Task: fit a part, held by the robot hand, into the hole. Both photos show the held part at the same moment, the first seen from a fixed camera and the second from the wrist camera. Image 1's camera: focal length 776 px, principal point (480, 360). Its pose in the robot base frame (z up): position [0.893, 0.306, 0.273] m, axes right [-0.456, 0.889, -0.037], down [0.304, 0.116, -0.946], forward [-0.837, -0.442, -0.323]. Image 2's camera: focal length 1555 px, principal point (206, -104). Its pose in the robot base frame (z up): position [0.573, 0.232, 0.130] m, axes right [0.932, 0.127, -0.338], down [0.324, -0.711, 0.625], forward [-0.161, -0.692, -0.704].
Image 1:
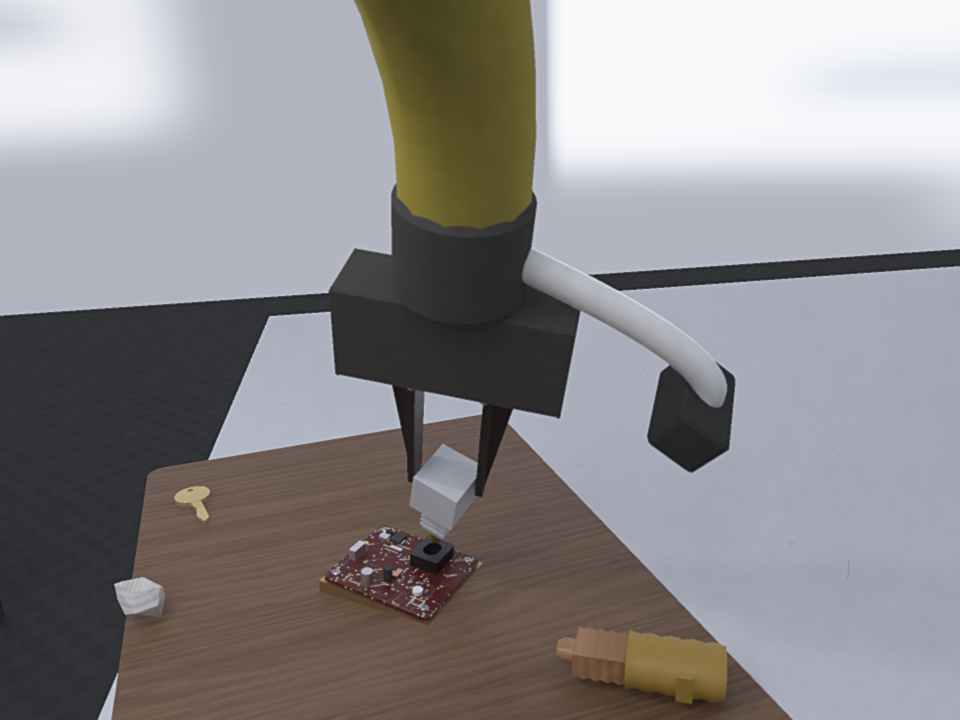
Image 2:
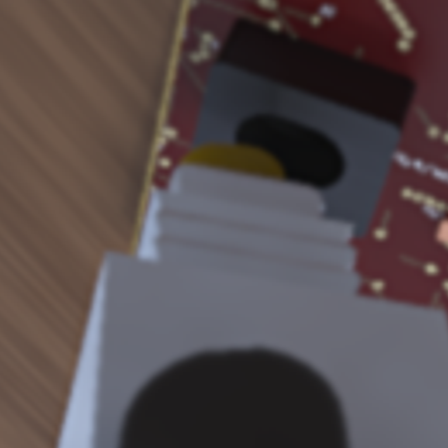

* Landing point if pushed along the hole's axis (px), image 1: (436, 544)

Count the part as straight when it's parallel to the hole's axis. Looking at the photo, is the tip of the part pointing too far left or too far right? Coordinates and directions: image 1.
It's pointing too far left.
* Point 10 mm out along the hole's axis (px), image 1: (432, 534)

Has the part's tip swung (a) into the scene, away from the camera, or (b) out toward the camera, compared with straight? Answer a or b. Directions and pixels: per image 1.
a

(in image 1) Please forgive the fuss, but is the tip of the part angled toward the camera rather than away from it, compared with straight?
No
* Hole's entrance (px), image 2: (289, 152)
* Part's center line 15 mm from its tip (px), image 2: (234, 263)
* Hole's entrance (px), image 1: (432, 548)
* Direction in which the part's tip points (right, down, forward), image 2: [-0.01, -0.40, 0.92]

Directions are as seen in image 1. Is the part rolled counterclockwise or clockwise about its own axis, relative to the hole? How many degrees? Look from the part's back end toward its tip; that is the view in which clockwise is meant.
1° clockwise

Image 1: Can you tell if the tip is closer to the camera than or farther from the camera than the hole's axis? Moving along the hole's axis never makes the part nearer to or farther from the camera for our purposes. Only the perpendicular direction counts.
Farther

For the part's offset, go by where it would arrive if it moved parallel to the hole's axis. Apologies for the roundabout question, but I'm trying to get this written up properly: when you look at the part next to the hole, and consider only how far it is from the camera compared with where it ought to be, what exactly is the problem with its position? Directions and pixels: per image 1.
It's too far from the camera
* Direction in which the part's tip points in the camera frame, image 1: [-0.15, 0.71, 0.68]

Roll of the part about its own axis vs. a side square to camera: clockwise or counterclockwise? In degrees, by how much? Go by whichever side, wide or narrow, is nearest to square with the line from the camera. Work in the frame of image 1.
23° clockwise
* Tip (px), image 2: (230, 175)
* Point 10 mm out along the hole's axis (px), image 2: (262, 217)

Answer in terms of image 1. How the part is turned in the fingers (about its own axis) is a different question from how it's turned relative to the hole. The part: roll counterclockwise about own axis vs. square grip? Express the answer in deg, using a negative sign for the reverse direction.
-18

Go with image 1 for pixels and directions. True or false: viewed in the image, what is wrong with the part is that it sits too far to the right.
True

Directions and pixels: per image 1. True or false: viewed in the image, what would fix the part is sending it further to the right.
False
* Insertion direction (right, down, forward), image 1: [-0.06, 0.93, 0.37]
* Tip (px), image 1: (437, 535)
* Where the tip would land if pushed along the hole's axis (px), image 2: (248, 135)

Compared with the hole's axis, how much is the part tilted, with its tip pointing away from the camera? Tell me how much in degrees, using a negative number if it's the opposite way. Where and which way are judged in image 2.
+17

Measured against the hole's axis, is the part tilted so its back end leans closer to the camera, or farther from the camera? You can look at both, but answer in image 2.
Closer
